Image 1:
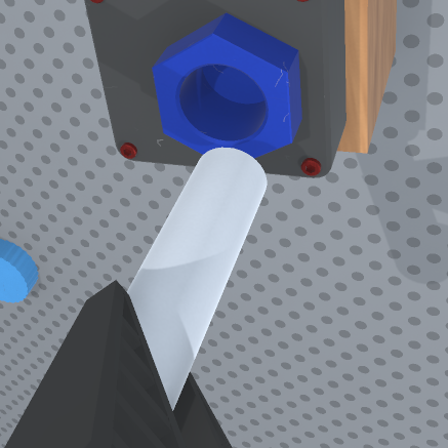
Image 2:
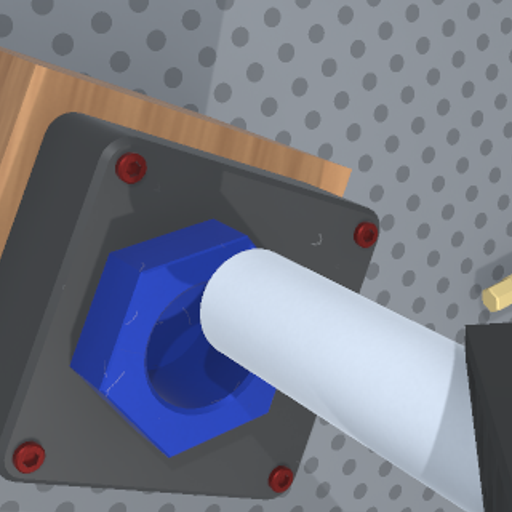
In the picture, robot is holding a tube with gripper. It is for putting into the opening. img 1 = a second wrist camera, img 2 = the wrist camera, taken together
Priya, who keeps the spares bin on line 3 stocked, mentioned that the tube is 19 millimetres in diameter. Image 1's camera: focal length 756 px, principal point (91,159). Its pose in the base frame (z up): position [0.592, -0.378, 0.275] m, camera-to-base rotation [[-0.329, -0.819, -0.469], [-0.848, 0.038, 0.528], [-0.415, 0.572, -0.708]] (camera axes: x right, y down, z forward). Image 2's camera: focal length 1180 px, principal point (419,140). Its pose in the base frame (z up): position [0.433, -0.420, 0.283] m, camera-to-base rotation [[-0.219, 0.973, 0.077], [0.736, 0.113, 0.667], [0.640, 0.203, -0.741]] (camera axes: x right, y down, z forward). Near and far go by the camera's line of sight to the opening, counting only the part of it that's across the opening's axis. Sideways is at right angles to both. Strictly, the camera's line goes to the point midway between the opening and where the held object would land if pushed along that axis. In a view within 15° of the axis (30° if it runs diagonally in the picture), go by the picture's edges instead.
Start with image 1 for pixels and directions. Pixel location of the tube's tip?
(231,177)
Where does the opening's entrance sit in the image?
(220,105)
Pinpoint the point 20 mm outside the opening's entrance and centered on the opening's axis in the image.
(197,146)
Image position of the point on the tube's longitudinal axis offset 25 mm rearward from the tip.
(201,238)
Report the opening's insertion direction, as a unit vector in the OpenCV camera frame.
[0.41, -0.57, 0.71]
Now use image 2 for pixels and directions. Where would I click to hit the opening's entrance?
(209,347)
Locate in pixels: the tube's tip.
(249,302)
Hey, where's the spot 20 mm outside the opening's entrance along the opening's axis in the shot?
(268,386)
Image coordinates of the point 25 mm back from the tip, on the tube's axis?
(335,351)
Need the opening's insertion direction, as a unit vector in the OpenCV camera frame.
[-0.64, -0.20, 0.74]
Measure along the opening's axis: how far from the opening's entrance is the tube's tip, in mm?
15.1 mm
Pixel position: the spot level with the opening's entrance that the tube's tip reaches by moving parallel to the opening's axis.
(204,276)
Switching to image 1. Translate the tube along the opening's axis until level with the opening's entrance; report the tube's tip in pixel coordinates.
(246,145)
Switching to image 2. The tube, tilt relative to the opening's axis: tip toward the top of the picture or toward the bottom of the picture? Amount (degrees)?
0°
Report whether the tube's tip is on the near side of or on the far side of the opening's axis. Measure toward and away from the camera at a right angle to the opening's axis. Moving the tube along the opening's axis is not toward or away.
near side
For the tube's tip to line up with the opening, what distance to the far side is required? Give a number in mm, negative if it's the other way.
9.4
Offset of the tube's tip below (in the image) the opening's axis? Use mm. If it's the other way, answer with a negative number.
-10.2
